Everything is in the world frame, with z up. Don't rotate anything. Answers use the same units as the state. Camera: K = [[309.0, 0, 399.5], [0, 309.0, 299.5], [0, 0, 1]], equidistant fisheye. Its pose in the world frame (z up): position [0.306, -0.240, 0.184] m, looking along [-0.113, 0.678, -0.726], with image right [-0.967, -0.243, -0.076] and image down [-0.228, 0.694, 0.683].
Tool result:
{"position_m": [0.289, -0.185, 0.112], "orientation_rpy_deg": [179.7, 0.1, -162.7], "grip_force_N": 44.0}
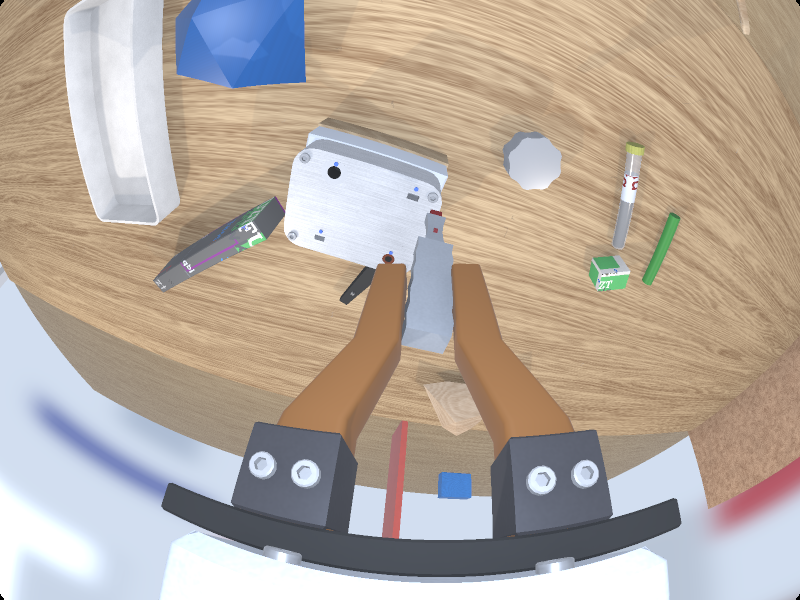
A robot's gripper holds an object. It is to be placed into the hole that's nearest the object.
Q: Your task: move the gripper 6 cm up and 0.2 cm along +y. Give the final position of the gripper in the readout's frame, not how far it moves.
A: [0.289, -0.183, 0.172]
